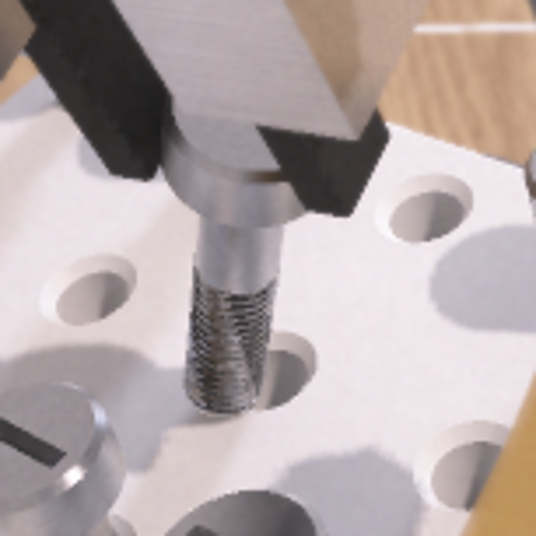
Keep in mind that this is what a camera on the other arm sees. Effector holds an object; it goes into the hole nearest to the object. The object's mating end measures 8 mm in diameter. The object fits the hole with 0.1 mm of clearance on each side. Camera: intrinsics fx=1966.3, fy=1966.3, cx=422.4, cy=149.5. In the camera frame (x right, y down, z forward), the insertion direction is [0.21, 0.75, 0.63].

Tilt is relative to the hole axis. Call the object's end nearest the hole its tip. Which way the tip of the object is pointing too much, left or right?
It points too much to the left.

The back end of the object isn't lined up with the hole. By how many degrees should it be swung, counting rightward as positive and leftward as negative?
-16°

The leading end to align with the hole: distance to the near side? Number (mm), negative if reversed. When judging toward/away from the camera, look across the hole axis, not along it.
-1.3

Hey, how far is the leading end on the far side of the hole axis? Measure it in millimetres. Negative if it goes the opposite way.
-1.3

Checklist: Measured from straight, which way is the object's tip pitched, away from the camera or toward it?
The tip is pitched 15° away from the camera.
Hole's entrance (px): x=264, y=370
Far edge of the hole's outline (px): x=254, y=345
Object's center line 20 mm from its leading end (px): x=237, y=260
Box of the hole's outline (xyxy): [225, 340, 304, 401]
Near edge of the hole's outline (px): x=275, y=397
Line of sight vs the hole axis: 47 deg
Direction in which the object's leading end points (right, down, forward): [-0.14, 0.66, 0.74]
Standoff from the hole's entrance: 1.5 mm
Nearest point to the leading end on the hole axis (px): x=260, y=360
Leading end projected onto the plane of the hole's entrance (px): x=227, y=395
